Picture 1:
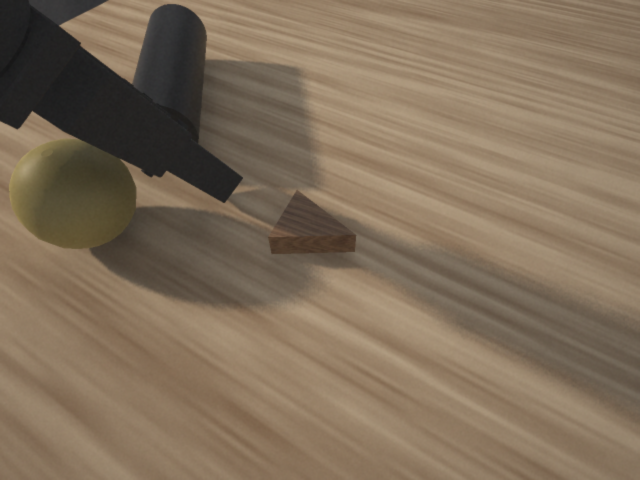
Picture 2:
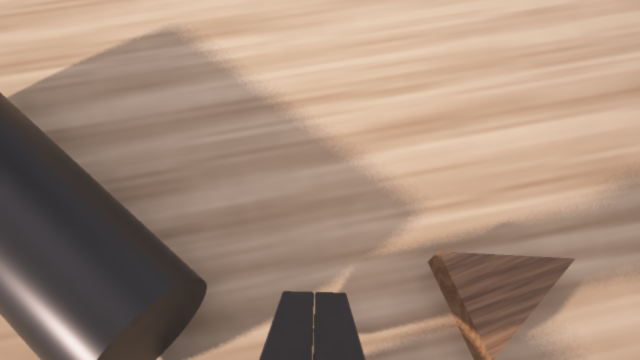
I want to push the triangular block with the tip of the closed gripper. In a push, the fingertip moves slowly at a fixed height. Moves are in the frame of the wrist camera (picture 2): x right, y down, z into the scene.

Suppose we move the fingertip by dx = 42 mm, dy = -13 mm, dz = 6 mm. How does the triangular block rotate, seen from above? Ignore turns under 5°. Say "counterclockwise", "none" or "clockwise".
clockwise

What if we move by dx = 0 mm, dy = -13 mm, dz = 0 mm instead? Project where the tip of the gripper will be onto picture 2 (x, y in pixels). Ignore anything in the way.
(313, 276)

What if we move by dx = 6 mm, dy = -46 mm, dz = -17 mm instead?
(338, 159)

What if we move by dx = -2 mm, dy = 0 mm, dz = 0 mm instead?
(305, 320)

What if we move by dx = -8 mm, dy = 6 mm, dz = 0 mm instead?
(287, 340)

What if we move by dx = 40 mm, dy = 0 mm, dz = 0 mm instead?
(452, 320)
